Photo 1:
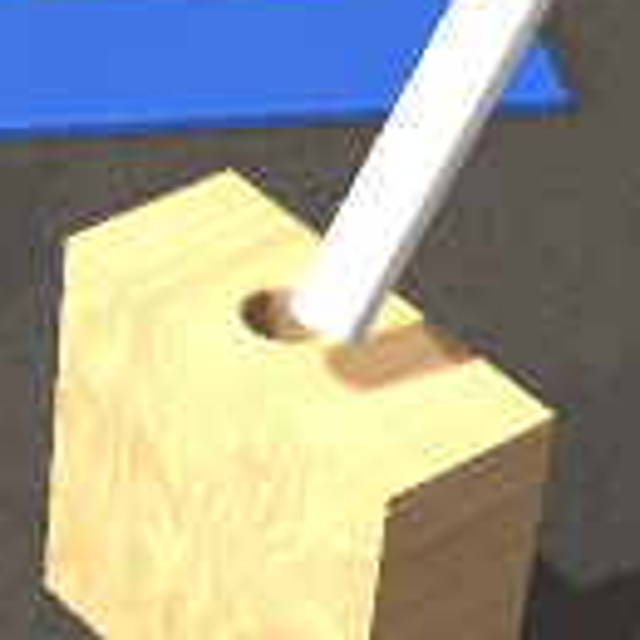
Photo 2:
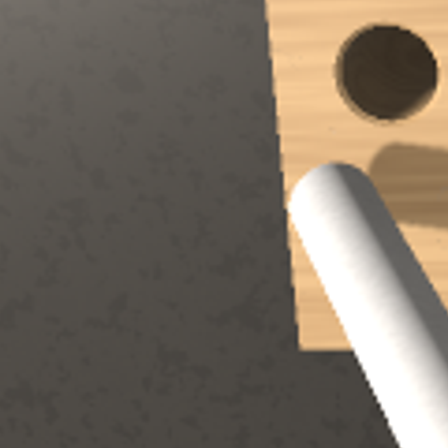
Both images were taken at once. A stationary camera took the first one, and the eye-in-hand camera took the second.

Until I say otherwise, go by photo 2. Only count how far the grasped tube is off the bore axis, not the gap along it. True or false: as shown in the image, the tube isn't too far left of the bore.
False
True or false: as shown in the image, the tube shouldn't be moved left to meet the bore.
True
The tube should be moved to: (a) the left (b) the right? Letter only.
b
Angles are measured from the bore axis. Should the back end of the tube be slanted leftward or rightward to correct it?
It should be slanted leftward.
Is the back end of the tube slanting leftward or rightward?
It slants rightward.
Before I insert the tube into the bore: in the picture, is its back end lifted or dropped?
Dropped
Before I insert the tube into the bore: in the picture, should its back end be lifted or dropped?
Lifted
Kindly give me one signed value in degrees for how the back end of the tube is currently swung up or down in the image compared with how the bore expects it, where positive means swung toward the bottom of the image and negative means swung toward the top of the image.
+4°
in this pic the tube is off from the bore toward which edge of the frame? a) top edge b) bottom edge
b
